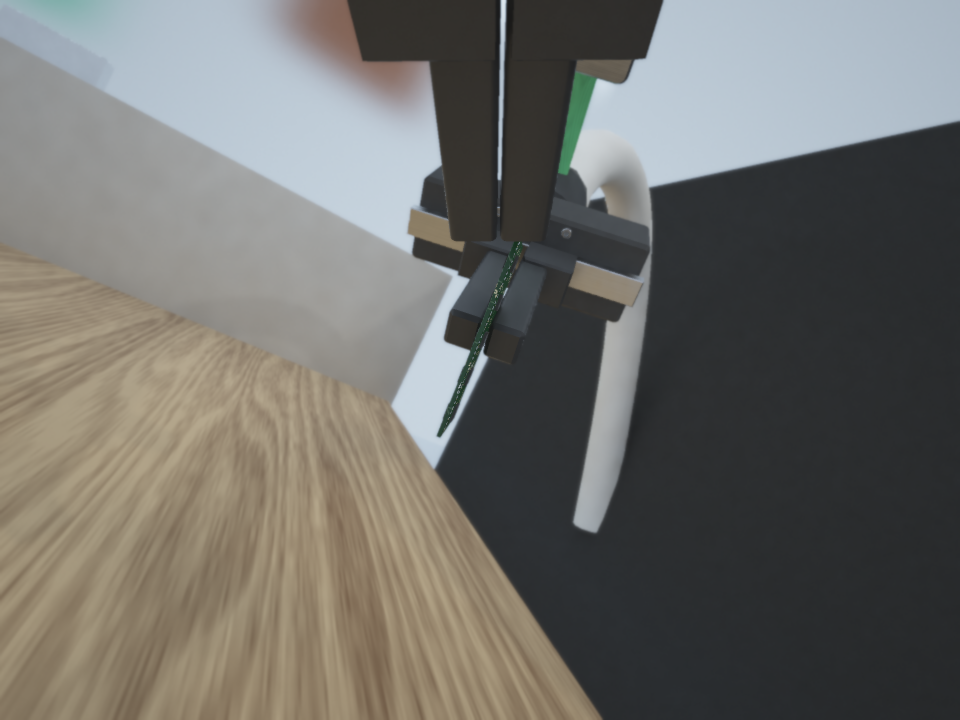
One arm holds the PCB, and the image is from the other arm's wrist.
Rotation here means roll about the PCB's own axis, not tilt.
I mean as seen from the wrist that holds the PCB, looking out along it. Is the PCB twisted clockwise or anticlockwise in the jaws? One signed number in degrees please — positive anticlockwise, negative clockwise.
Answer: 4

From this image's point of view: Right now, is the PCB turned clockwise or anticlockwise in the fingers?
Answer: Clockwise

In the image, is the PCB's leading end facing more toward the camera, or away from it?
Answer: Toward
